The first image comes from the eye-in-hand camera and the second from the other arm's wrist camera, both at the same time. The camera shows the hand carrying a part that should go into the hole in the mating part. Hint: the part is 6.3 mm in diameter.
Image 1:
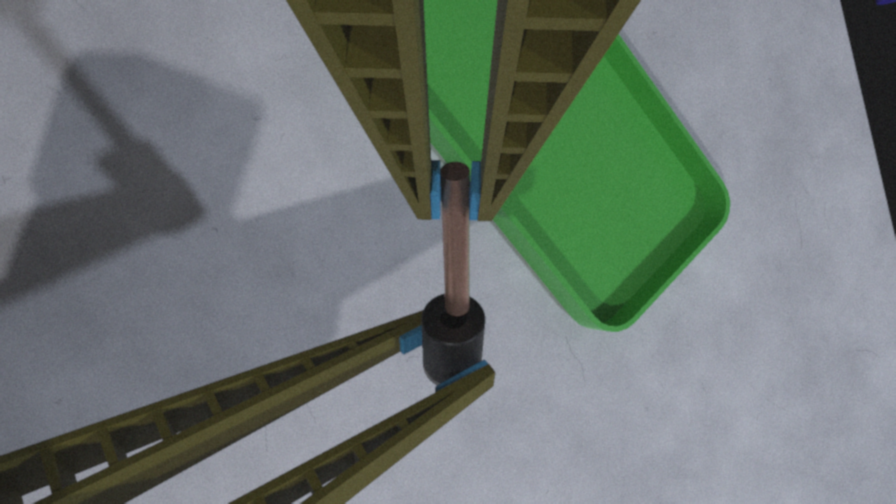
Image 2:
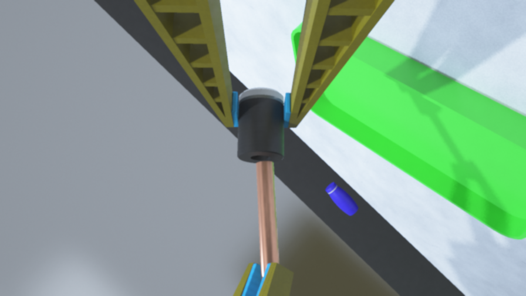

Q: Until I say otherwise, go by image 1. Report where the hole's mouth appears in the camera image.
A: [453, 317]
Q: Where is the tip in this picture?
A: [457, 306]
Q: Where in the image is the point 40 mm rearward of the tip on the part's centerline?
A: [455, 191]
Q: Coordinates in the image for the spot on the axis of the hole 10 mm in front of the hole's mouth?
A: [454, 294]
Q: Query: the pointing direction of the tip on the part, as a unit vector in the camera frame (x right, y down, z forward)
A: [0.02, 0.68, 0.73]
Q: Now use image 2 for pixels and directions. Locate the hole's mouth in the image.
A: [260, 158]
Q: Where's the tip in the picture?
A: [264, 163]
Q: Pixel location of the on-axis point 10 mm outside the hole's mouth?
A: [259, 185]
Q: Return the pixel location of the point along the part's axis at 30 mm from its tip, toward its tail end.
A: [269, 249]
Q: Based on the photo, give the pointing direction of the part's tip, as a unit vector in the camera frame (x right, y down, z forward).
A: [-0.05, -0.96, 0.28]
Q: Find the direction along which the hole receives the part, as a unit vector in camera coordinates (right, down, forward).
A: [0.01, -0.96, 0.28]
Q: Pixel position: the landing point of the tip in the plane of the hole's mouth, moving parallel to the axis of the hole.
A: [264, 159]
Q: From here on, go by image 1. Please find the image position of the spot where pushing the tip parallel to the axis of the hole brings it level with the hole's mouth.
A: [457, 309]
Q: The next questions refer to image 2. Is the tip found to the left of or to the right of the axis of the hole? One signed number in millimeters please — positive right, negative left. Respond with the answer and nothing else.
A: 1.6
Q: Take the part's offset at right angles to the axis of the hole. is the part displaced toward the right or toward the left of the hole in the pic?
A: toward the right
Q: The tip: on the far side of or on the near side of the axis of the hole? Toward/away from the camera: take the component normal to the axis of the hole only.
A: Far side
